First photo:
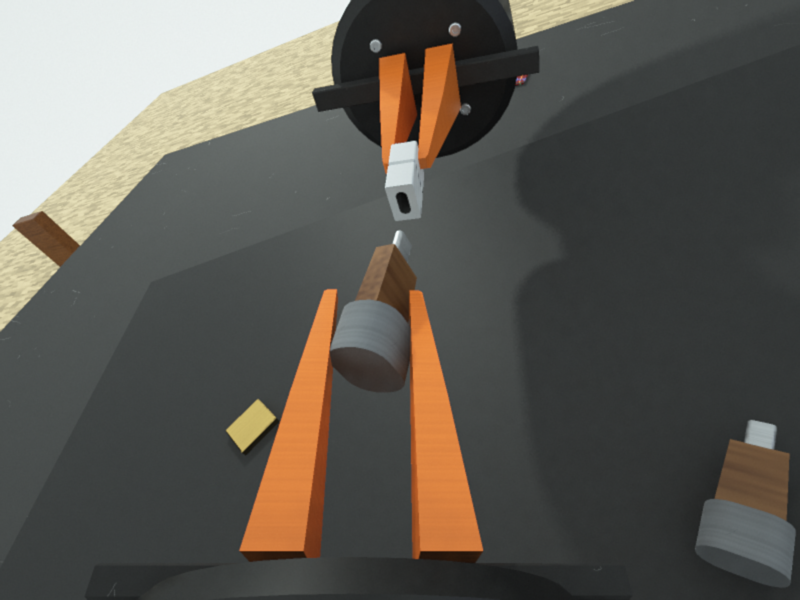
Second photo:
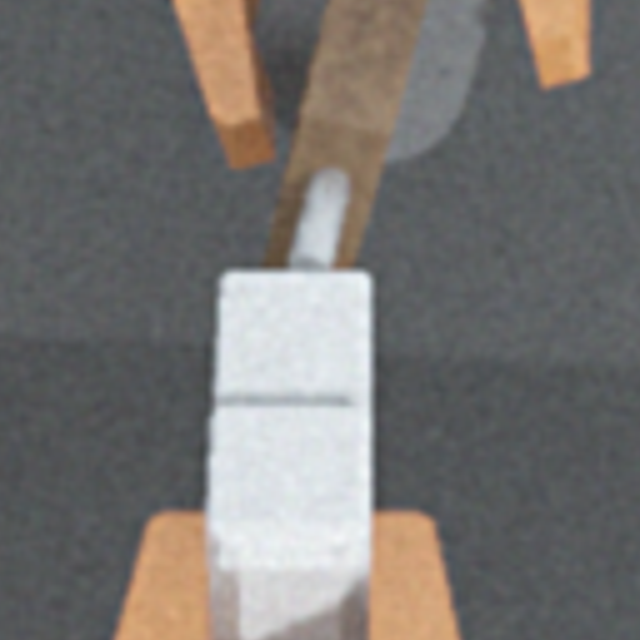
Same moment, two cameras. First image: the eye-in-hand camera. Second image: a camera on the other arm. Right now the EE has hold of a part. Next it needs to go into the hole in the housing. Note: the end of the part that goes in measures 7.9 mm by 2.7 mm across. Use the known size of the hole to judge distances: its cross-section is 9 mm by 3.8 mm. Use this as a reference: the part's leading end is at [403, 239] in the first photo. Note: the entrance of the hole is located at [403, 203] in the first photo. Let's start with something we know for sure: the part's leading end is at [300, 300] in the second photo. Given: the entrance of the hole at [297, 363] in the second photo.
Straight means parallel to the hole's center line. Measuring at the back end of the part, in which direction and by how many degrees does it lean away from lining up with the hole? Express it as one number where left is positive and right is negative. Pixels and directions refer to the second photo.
-8°

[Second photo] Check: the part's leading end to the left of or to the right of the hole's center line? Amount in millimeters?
0 mm

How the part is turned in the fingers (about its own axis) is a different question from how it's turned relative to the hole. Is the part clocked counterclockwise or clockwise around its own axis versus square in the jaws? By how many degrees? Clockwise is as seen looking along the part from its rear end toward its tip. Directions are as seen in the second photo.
counterclockwise, 28°

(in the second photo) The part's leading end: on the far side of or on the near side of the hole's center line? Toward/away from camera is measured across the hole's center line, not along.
far side

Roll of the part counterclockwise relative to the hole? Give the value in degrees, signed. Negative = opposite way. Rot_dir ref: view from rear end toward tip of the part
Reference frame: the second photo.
+13
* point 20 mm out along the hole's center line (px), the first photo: [398, 248]
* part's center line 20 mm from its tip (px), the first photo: [389, 289]
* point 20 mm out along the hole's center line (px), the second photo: [302, 178]
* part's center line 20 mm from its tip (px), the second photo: [342, 132]
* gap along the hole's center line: 12 mm
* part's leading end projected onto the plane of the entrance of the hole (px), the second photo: [297, 415]
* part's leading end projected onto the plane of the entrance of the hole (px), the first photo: [406, 213]

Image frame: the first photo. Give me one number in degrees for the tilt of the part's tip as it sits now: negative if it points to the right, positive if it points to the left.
-7°
